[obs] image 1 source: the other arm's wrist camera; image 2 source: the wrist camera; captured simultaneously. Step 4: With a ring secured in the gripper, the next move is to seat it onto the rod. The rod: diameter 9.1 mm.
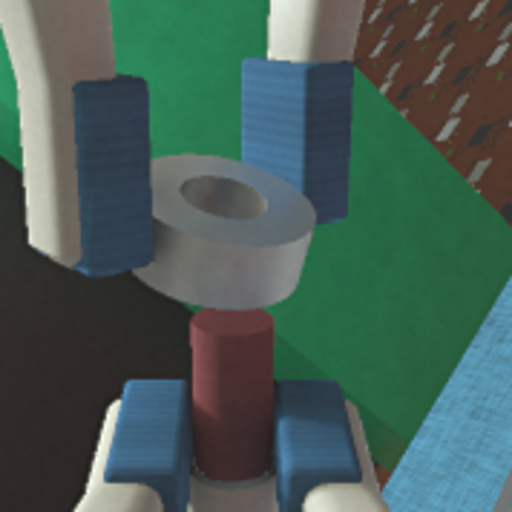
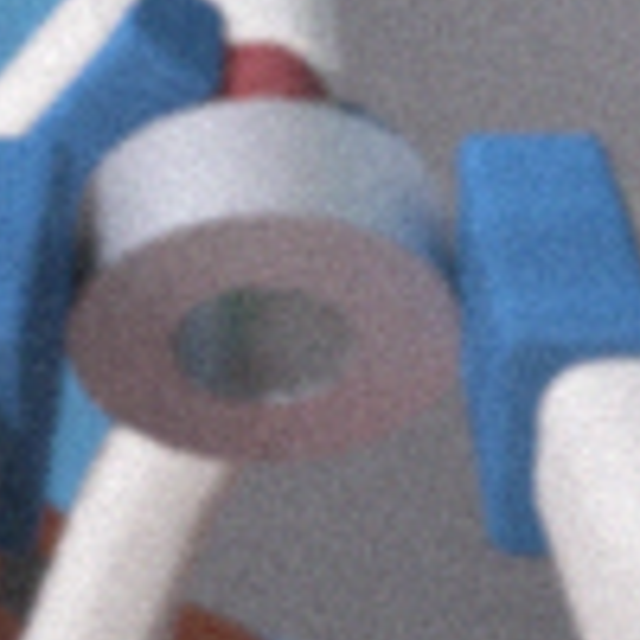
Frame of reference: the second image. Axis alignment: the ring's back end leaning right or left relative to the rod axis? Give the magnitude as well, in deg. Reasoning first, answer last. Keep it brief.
Leading end at (261, 228)
10 mm back along its center line: (266, 380)
If it were straight, that would be at (261, 334)
The difference has a component of 5.0 px right
At about 19.98 px/mm, that's 5.0 / 19.98 = 0.3 mm
Its back end leans asin(0.3 / 10) = 2° that way, so its leading end points left
Answer: right, 2°
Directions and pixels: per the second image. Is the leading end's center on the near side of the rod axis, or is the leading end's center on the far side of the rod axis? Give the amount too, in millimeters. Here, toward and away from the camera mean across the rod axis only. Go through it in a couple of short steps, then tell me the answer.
The second image: leading end at (261, 228), rod at (258, 240)
The first image: leading end at (209, 258), rod at (232, 319)
Let g be the gap along the axis, d the offset away from the second image's camera, and s the offset to the right in the second image
s ≈ 0.2 mm
In the second image it looks -0.6 mm out along the axis: 0.52 g + 0.85 d = -0.6
In the first image it looks 6.8 mm out along the axis: 0.93 g - 0.29 d + 0.23 s = 6.8
Solving: g = 5.9 mm, d = -4.3 mm
Answer: near side, 4.3 mm
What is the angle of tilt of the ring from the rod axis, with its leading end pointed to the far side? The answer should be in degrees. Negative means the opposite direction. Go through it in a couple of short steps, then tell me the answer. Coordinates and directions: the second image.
If it were straight, the ring would be seen about 31° from end-on
It's seen about 49° from end-on
Its back end leans 49 - 31 = 18° to the far side, so its leading end points to the near side
Answer: -18
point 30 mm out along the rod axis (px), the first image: (232, 39)
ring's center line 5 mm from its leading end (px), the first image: (218, 220)
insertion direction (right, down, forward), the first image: [0.00, 0.96, 0.30]
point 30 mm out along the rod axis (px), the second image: (257, 607)
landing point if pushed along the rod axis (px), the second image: (261, 174)
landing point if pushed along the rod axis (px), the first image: (210, 308)
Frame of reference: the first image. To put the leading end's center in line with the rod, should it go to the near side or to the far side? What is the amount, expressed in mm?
near side, 3.5 mm
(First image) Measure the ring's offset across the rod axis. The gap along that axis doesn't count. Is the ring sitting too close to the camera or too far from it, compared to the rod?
Too far
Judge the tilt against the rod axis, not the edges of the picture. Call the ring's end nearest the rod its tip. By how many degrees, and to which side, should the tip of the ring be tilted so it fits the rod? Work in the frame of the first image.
12° to the right
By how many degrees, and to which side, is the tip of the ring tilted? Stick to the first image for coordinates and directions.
12° to the left
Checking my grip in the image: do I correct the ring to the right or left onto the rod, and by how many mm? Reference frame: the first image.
Right, 2.6 mm
